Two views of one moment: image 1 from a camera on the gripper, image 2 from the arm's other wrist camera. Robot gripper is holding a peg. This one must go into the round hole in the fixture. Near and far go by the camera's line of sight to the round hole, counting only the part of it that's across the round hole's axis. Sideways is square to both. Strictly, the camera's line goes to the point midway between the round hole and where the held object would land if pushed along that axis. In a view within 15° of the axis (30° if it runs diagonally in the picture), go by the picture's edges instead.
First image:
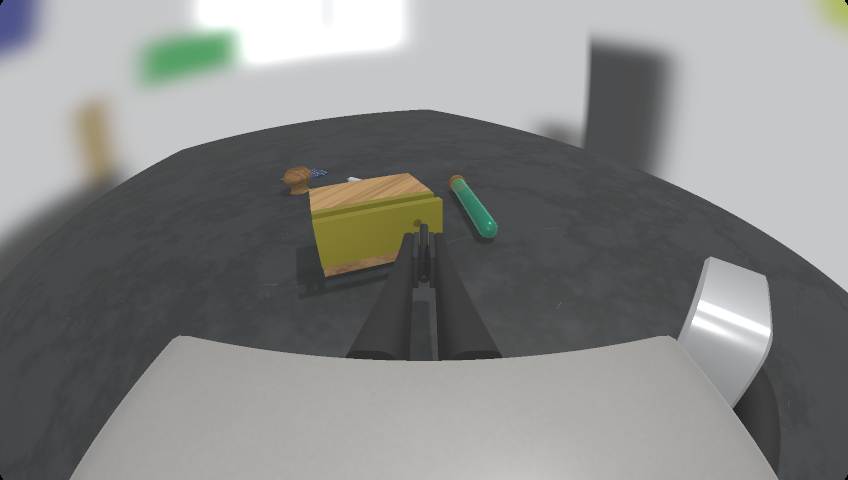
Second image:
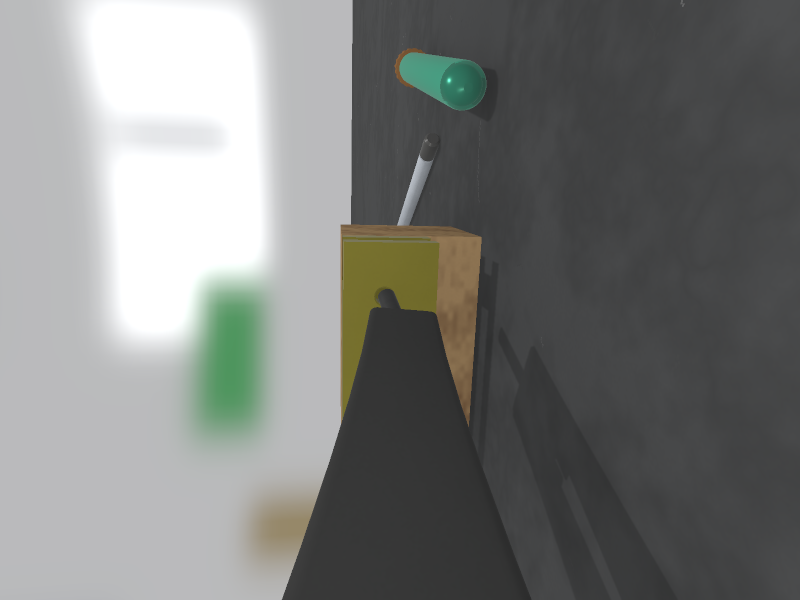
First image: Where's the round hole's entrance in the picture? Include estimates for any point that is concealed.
[417, 223]
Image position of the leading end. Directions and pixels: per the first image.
[424, 226]
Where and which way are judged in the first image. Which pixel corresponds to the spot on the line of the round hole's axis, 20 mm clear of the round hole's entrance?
[431, 239]
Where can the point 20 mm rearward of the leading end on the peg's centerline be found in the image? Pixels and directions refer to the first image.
[424, 249]
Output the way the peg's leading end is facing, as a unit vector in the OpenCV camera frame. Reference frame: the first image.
[0.00, -0.60, 0.80]
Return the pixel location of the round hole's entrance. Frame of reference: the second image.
[384, 296]
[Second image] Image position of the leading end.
[385, 294]
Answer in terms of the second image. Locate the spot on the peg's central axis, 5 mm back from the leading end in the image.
[390, 305]
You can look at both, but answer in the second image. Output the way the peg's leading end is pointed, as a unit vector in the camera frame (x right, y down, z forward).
[-0.24, -0.57, 0.78]
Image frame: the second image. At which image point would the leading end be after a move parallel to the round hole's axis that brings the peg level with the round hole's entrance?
[383, 290]
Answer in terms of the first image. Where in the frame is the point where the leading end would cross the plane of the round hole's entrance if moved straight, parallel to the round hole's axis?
[420, 222]
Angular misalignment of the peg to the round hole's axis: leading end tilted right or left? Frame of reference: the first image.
Right
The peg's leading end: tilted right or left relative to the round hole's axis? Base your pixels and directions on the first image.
Right
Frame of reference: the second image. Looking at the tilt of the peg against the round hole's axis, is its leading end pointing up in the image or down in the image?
Up
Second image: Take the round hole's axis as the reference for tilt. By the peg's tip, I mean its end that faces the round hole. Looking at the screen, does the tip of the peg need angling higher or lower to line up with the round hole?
Lower
